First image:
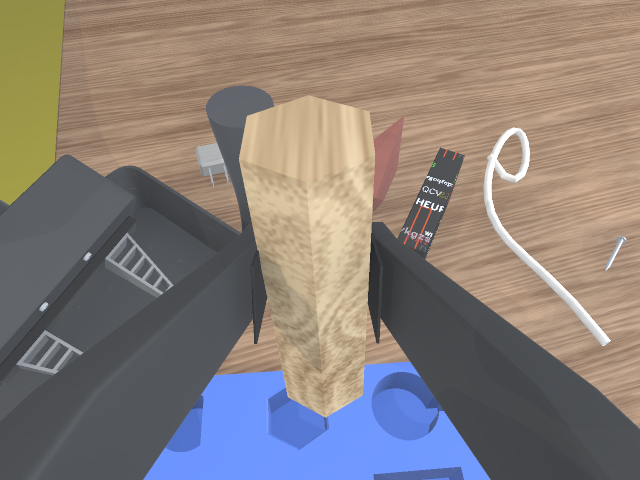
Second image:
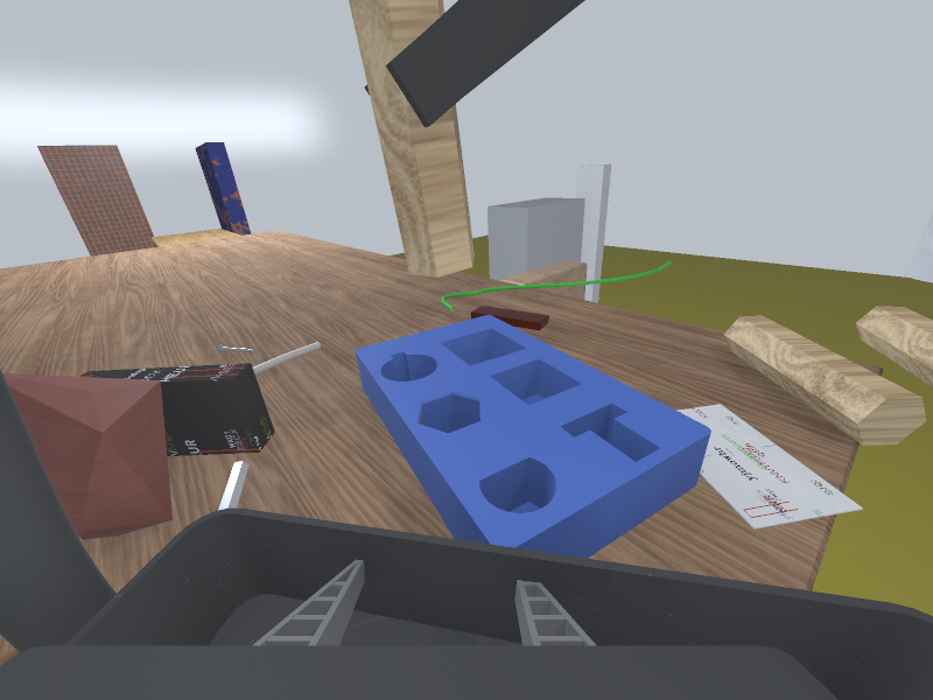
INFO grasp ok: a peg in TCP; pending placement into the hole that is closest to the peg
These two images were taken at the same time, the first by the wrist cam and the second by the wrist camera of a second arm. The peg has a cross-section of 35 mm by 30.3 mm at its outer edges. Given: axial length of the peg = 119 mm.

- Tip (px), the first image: (325, 376)
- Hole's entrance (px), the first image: (297, 412)
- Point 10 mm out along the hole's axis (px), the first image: (296, 407)
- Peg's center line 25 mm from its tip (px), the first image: (322, 344)
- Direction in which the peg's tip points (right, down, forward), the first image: [0.04, 0.69, 0.72]
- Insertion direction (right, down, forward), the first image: [-0.02, 0.61, 0.79]
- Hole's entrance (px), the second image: (450, 410)
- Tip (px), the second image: (442, 264)
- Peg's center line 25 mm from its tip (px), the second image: (433, 211)
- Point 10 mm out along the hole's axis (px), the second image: (449, 394)
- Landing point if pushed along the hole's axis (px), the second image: (454, 394)
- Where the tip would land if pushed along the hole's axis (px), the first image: (321, 428)
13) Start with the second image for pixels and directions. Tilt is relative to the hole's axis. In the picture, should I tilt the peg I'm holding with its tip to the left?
Yes
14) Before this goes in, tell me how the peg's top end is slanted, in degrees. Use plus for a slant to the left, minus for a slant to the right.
+5°
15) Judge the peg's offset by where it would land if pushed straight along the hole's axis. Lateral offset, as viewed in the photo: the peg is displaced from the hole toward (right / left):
Right
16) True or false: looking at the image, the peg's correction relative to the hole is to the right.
False
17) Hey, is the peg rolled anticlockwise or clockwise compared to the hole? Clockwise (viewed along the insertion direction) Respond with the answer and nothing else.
Clockwise
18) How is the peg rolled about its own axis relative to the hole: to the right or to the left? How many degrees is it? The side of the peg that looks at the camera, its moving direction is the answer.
Left, 4°
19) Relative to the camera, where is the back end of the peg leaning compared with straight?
Toward the camera
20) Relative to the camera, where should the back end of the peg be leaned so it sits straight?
Away from the camera
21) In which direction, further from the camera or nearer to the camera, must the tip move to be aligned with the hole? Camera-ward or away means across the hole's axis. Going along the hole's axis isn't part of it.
Nearer
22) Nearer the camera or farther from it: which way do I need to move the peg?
Nearer the camera.
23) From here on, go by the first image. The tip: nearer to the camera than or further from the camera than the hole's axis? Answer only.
Nearer
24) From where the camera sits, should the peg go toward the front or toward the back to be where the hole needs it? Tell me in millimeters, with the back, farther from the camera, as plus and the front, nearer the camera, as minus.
+8.3 mm
